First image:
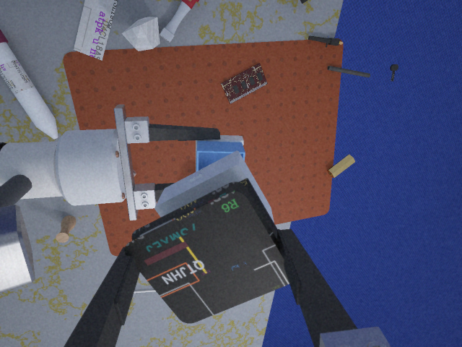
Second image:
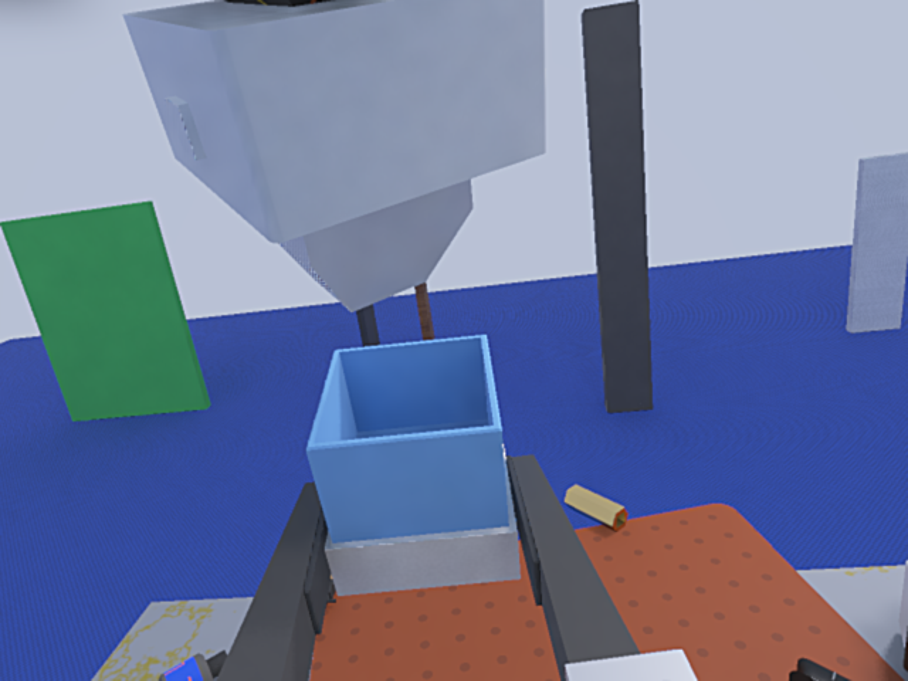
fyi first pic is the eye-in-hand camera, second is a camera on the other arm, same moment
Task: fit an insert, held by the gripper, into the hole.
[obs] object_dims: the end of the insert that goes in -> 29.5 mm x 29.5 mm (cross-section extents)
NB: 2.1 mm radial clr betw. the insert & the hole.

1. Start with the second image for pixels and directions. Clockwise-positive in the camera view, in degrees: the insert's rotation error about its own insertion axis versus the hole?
-32°
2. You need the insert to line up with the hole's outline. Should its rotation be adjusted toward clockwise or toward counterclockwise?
It should be adjusted toward clockwise.
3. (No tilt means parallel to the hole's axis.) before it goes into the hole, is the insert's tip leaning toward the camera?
no
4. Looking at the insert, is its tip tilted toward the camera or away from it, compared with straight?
away
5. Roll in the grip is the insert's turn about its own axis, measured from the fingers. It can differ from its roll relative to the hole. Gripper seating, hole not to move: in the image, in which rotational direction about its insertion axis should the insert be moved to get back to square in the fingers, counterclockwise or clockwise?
Clockwise
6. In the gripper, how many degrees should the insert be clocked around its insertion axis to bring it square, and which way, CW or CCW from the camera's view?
25° CW
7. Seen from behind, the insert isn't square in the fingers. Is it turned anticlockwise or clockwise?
anticlockwise
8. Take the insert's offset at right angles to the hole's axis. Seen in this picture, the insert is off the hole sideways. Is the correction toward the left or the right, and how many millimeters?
Toward the right, 3.7 mm
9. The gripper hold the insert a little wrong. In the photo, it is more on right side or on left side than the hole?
Left side
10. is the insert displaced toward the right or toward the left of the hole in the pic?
toward the left
